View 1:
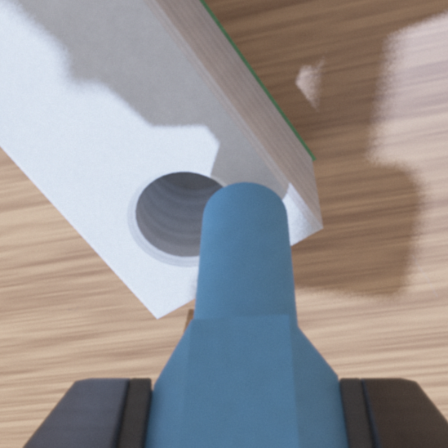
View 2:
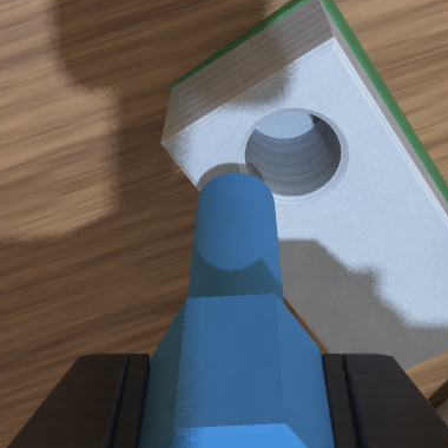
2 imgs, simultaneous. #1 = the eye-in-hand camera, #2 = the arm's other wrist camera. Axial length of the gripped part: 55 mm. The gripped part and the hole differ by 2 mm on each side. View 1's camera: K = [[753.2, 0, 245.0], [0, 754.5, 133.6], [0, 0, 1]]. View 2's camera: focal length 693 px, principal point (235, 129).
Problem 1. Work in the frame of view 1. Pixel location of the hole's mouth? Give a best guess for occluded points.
(185, 219)
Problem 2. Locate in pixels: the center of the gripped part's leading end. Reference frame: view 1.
(245, 215)
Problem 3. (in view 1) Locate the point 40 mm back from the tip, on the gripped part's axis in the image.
(245, 409)
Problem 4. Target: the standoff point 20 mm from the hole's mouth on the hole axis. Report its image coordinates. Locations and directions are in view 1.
(175, 294)
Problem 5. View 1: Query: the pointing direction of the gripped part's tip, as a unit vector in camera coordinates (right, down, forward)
[0.00, -0.44, 0.90]
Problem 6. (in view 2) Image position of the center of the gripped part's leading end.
(235, 202)
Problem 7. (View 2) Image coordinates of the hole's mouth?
(293, 158)
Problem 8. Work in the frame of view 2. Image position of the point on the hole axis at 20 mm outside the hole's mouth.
(303, 221)
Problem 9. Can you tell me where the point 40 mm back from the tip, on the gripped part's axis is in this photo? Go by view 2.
(235, 380)
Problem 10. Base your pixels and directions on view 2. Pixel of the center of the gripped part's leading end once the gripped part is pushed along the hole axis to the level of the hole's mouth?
(235, 183)
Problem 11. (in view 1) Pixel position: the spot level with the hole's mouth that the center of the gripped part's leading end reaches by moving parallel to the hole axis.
(245, 193)
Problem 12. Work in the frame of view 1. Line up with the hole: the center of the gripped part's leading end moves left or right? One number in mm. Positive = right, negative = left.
-9.8
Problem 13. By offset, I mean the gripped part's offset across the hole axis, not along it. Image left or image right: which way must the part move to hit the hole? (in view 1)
Image left
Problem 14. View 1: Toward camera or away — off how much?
5.8 mm toward the camera.
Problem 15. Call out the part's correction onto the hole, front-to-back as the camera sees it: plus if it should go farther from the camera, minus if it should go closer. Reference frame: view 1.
+5.8 mm
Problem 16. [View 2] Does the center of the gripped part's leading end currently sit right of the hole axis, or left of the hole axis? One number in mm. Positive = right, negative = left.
-10.6
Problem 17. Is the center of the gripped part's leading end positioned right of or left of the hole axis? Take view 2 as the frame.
left
